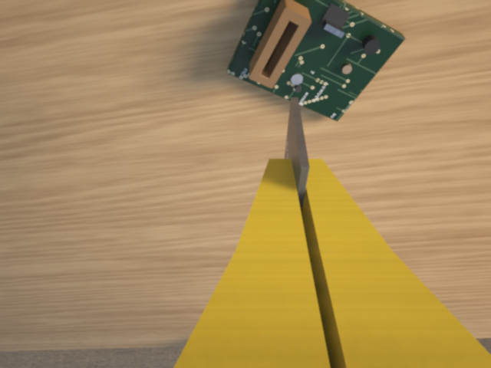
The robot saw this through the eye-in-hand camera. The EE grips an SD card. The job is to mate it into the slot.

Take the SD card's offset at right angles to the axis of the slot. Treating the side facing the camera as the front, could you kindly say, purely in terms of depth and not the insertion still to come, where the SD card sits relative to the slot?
Behind it
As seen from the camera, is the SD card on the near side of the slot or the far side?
far
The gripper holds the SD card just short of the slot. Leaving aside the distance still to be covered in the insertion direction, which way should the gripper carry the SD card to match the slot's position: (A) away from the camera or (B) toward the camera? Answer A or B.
B
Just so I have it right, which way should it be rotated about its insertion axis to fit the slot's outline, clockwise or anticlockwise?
Clockwise
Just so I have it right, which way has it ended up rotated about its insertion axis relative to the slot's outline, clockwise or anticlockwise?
Anticlockwise
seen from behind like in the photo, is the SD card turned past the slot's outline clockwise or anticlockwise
anticlockwise
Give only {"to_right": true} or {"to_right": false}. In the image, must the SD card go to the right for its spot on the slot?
{"to_right": false}
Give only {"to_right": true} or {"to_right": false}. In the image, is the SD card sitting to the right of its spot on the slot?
{"to_right": true}
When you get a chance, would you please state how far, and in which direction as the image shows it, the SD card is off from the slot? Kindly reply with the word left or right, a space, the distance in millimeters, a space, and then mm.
right 1.5 mm
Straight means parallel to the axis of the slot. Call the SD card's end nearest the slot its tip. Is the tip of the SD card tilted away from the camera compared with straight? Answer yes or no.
yes
